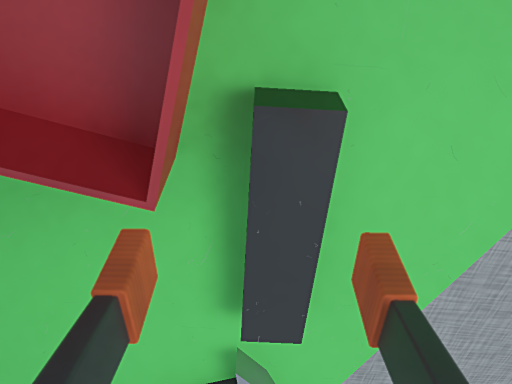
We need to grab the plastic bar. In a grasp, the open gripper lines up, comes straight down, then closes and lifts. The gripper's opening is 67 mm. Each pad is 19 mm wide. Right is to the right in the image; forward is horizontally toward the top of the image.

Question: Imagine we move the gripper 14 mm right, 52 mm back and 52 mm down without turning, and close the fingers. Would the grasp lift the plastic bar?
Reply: No.

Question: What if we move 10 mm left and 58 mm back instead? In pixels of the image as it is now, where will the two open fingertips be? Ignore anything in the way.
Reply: [151, 357] and [312, 359]

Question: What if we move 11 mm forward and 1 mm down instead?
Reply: [150, 228] and [359, 231]
